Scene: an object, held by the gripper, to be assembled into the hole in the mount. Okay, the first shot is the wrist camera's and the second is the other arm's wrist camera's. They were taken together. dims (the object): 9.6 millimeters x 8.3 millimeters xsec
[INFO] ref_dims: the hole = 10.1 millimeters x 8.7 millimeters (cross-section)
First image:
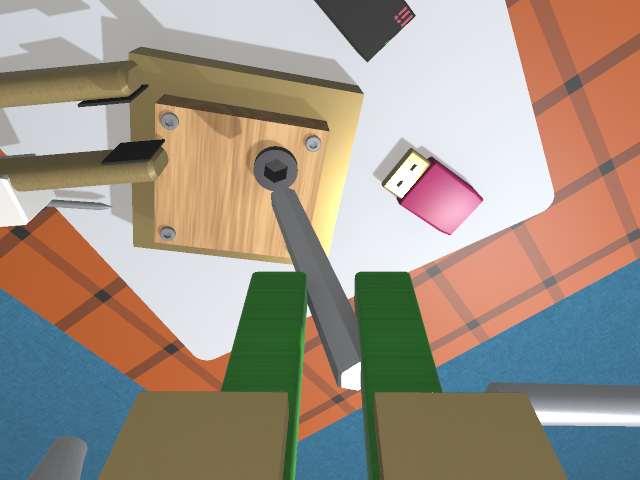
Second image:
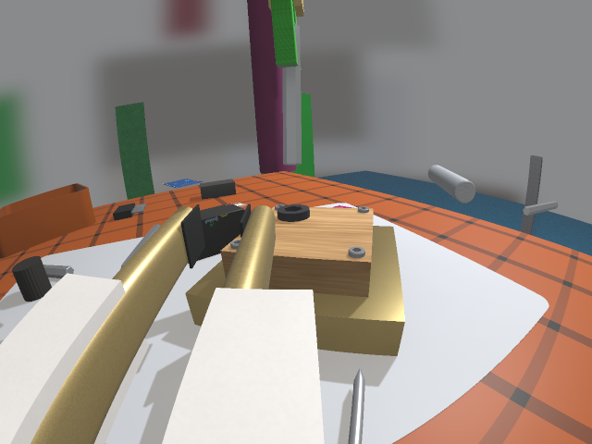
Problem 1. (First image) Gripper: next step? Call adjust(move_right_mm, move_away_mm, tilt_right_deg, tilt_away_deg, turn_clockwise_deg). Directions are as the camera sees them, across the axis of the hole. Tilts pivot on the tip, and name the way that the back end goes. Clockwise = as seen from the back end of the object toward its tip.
adjust(-2.8, -0.5, -11, -1, 11)
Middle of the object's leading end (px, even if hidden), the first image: [282, 197]
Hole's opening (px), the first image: [275, 171]
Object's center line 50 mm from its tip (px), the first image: [319, 282]
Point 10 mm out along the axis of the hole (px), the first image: [275, 181]
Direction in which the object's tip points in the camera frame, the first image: [-0.26, -0.51, 0.82]
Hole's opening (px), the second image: [293, 208]
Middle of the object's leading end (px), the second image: [292, 164]
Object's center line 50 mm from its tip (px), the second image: [291, 73]
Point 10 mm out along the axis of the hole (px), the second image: [292, 190]
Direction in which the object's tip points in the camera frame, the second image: [0.01, 0.99, 0.15]
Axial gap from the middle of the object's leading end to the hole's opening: 22.8 mm
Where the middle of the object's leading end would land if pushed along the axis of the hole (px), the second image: [295, 207]
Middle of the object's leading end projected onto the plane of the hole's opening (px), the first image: [282, 172]
